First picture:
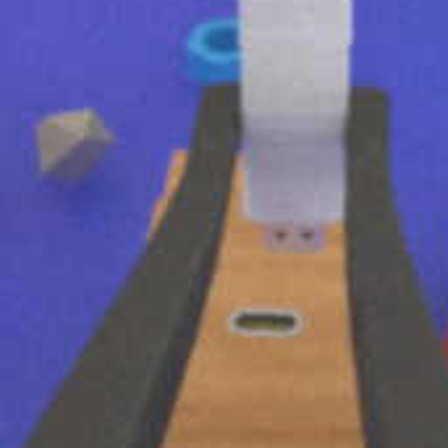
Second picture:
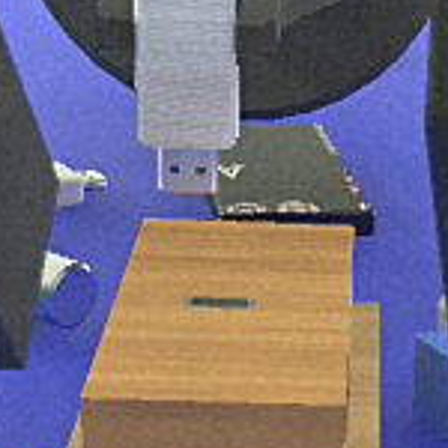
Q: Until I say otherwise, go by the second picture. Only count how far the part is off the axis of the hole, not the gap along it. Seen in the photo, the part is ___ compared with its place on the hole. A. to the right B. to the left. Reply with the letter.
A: B
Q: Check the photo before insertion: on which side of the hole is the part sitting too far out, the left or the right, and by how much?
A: The left, 4.1 mm
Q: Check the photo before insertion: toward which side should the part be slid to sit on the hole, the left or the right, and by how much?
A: The right, 4.1 mm
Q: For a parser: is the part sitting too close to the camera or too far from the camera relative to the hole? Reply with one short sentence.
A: It is too far from the camera.
